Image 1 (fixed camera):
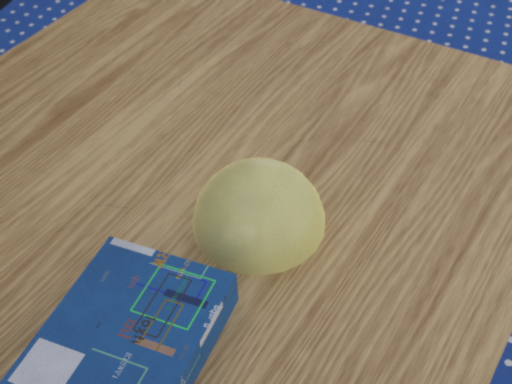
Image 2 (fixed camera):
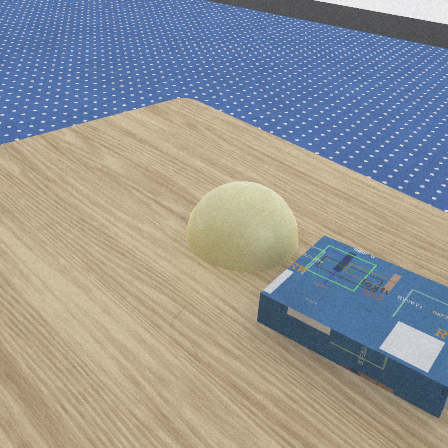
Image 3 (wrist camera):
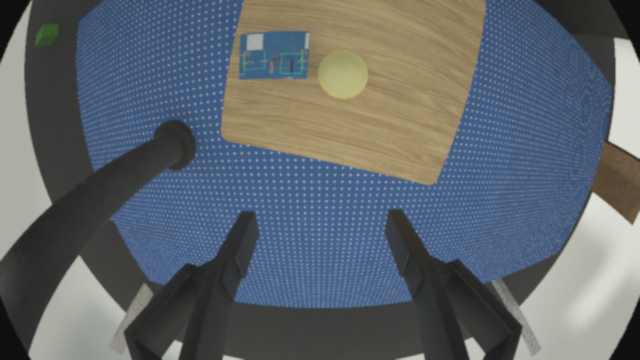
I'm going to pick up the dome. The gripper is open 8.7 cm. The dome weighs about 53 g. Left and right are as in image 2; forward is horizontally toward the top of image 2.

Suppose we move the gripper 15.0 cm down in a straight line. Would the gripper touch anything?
No.
